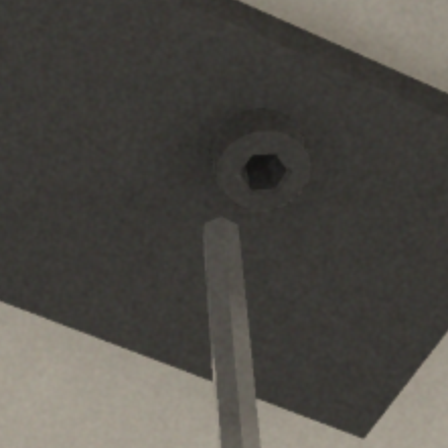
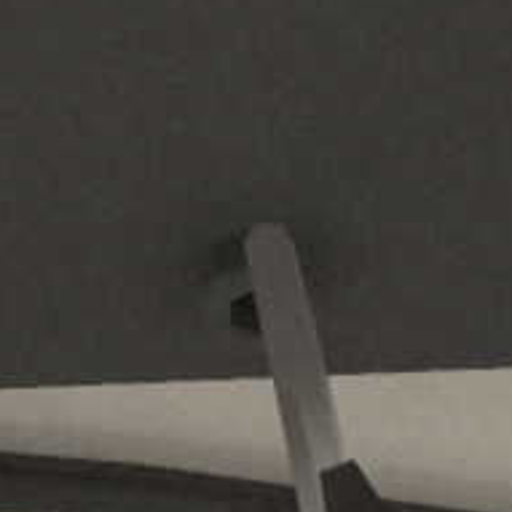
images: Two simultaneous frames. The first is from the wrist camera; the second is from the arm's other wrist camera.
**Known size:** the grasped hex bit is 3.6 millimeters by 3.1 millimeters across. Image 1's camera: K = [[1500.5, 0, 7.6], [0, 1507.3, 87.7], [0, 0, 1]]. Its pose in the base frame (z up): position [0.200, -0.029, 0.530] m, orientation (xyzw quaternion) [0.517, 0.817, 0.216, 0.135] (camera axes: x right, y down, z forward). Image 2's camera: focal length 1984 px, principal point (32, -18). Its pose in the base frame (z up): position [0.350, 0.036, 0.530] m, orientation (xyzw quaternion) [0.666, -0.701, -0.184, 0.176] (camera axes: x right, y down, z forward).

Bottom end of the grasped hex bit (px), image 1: (220, 230)
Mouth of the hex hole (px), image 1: (264, 174)
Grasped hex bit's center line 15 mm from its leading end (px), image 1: (230, 346)
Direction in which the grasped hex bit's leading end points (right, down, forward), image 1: [0.06, -0.57, 0.82]
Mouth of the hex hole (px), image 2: (257, 314)
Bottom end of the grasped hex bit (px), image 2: (267, 241)
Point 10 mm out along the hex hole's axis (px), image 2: (271, 407)
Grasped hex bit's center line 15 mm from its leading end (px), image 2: (295, 359)
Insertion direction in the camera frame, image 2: [0.00, -0.49, 0.87]
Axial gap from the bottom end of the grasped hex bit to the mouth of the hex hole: 0.3 mm
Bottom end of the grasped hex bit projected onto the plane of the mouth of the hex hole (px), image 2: (267, 238)
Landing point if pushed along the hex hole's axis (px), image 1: (219, 228)
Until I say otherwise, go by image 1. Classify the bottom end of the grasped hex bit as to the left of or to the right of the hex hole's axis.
Left
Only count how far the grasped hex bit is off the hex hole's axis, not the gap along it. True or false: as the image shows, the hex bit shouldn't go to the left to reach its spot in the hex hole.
True
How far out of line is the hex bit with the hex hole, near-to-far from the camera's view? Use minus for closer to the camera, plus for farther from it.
+4.7 mm
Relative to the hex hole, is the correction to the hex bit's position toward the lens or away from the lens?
Toward the lens
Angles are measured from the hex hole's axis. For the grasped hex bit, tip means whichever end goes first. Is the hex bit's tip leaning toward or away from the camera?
It's leaning toward the camera.
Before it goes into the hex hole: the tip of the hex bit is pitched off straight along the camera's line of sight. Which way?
Toward the lens
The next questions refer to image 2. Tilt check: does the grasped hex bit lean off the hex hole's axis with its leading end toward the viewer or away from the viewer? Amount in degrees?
Away, 6 degrees
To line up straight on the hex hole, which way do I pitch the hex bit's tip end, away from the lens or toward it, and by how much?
Toward the lens, 6°
